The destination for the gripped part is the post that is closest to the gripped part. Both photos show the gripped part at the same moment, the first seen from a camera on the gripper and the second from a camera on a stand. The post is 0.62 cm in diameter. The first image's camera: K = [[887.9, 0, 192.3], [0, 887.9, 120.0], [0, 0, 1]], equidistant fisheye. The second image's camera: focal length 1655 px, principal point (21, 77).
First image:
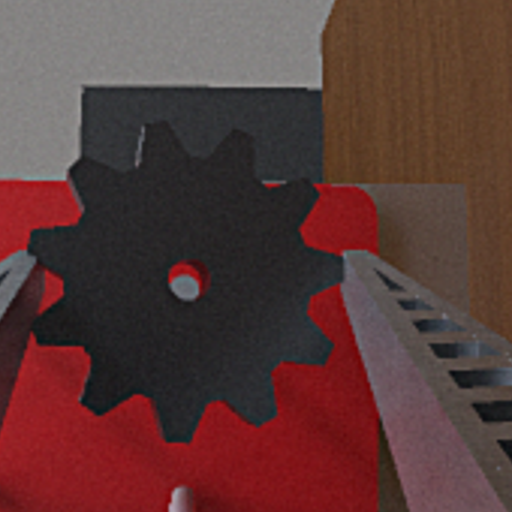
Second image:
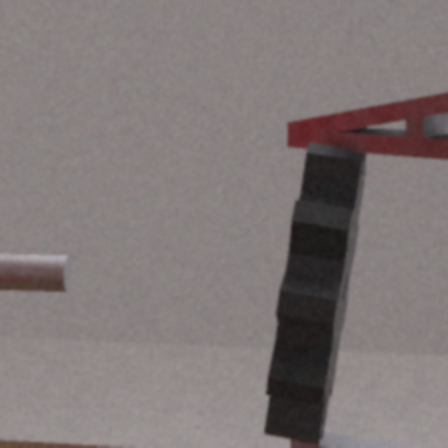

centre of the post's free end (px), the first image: (184, 290)
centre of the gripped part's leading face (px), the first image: (181, 283)
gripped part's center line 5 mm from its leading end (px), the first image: (186, 281)
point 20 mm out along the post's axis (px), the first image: (183, 283)
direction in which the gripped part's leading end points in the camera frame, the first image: [-0.15, 0.26, 0.95]
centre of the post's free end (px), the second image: (68, 274)
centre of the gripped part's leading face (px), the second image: (291, 282)
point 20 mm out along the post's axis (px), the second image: (182, 277)
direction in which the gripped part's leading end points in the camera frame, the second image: [-0.96, -0.15, 0.24]
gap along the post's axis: 38.5 mm
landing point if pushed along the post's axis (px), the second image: (66, 275)
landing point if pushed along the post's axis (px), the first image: (184, 295)

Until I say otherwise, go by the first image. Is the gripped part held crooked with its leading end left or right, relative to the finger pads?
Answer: left

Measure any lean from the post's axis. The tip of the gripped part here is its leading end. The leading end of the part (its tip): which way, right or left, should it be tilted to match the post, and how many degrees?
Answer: Right, 9°

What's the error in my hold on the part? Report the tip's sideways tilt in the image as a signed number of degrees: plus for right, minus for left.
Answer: -9°

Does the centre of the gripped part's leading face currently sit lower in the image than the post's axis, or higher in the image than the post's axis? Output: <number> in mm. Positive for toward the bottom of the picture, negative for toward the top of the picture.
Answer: +1.2

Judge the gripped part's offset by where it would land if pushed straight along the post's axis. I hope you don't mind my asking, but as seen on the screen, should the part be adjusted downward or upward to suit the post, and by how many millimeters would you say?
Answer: Upward, 1.2 mm

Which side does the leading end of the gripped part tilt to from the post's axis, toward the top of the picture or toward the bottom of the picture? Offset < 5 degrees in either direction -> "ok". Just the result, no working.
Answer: ok
